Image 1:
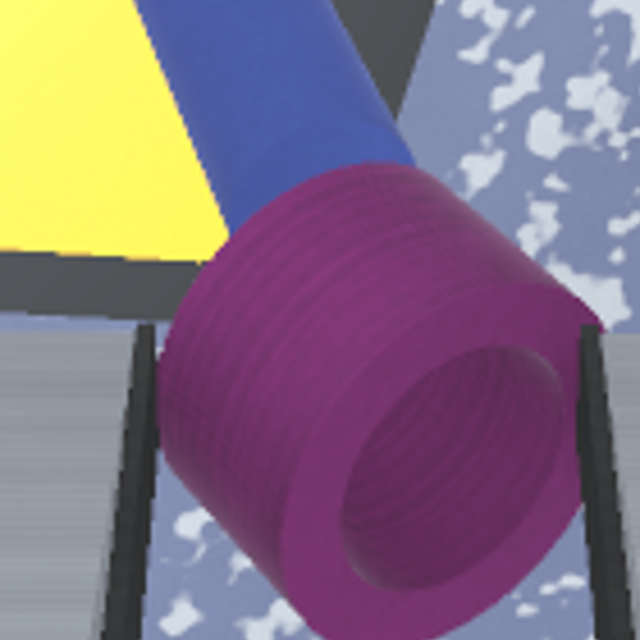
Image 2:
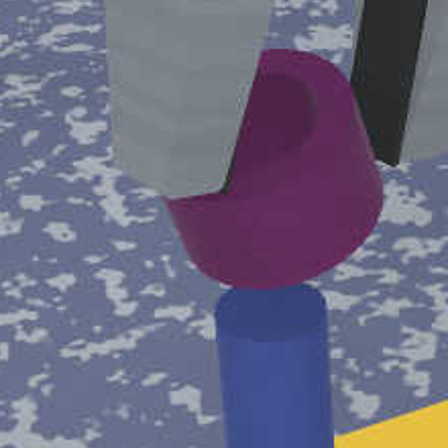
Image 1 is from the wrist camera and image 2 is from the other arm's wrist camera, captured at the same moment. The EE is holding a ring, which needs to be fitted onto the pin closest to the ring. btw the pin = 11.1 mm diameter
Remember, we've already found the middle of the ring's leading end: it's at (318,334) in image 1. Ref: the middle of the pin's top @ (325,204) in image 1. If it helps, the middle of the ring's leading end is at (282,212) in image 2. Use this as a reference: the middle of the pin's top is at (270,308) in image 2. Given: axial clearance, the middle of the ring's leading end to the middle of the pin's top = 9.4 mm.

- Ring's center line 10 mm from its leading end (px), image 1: (429,443)
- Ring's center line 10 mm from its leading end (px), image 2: (254,139)
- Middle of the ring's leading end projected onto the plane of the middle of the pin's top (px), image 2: (288,292)
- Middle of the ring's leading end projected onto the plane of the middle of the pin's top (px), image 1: (271,226)
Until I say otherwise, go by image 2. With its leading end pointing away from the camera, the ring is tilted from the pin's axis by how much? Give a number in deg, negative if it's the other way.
12
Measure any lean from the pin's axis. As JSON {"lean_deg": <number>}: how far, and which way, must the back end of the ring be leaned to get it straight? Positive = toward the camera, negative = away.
{"lean_deg": -12}
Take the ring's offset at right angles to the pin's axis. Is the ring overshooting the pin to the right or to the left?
right
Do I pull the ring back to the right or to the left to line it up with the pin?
left
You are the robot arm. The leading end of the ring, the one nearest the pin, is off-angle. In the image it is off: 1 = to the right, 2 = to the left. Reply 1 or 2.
1
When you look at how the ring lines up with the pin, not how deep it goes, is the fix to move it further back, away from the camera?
No
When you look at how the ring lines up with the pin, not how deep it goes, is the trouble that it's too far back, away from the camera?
Yes
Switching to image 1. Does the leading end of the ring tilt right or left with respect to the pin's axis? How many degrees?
Left, 17 deg
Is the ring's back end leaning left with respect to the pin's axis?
No
